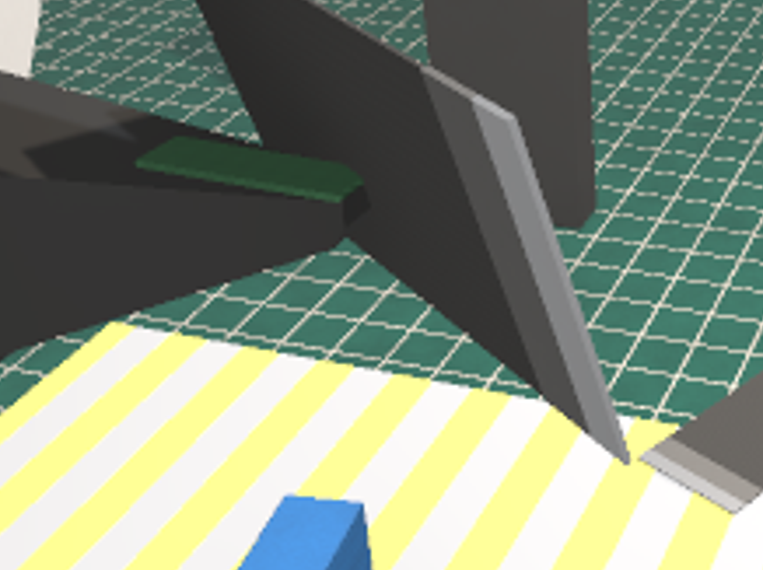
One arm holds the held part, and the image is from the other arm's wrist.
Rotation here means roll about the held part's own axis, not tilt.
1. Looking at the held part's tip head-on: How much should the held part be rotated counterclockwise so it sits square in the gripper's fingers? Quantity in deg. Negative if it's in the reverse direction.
-19
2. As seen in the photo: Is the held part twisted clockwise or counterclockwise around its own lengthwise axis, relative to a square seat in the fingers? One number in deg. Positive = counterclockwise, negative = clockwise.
+19
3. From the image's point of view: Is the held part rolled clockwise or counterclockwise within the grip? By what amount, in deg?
Counterclockwise, 19°
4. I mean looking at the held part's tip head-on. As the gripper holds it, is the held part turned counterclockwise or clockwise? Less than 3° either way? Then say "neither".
Counterclockwise
